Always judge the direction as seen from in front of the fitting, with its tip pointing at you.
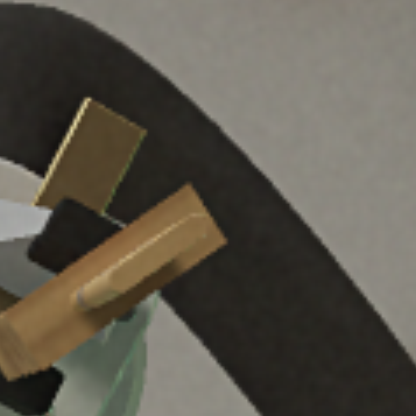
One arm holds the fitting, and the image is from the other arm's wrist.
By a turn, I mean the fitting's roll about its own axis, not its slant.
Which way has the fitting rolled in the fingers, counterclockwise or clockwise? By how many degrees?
Clockwise, 27°
